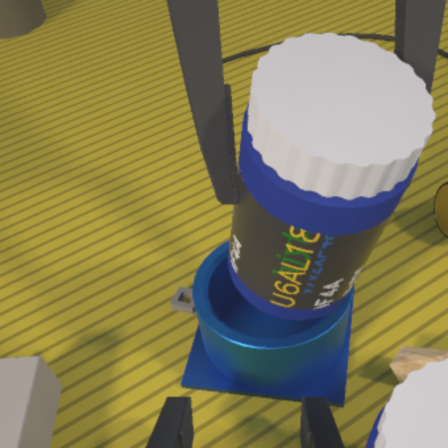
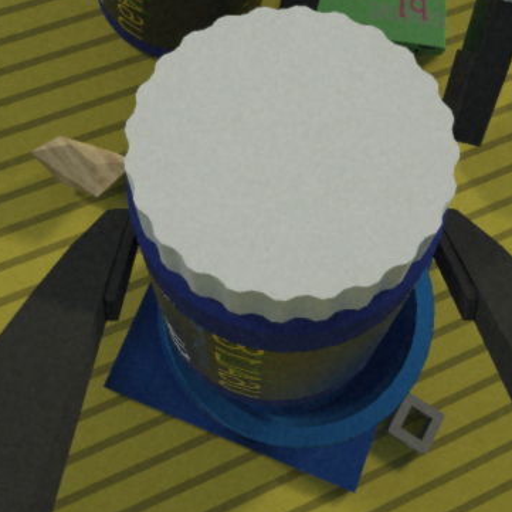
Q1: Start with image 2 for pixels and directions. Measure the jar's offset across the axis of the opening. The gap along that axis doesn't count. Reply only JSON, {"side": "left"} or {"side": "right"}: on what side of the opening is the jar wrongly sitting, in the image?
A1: {"side": "left"}
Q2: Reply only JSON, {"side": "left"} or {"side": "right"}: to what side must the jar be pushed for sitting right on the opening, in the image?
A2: {"side": "right"}
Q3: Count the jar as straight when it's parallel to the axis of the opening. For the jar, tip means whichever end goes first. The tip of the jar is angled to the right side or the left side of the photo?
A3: It is angled to the right side.
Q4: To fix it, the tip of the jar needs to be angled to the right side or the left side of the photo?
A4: It needs to be angled to the left side.
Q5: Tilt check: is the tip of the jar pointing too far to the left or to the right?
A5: right
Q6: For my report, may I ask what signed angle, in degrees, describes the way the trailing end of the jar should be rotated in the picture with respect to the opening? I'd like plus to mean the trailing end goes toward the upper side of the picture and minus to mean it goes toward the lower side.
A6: -11°
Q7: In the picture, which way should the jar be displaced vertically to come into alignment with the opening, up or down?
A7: Down
